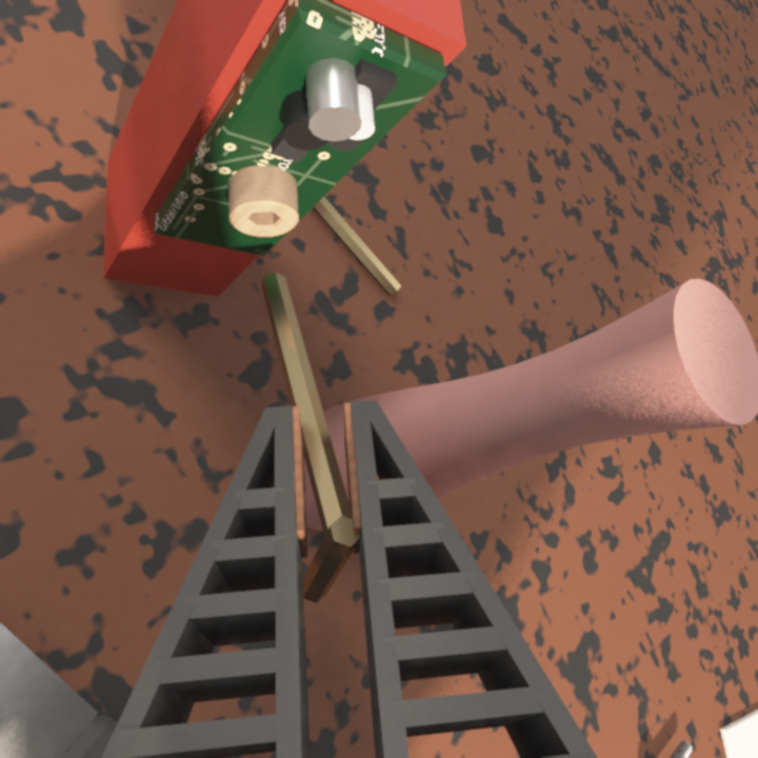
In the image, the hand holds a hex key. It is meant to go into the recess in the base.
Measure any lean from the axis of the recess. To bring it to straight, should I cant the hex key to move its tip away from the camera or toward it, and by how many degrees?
Tip toward the camera, 21°
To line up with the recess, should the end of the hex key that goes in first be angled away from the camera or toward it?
toward
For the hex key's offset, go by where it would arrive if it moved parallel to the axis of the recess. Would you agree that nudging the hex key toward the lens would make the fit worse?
No
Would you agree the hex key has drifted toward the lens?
No
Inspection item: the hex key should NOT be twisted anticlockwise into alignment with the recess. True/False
True
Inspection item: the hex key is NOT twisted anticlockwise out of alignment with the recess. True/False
False
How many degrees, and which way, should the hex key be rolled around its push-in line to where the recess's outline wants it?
13° clockwise.
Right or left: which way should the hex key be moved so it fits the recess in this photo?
left
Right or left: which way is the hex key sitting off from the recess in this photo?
right
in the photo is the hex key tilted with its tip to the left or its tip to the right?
left
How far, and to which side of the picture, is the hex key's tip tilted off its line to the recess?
9° to the left
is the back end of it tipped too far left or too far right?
right
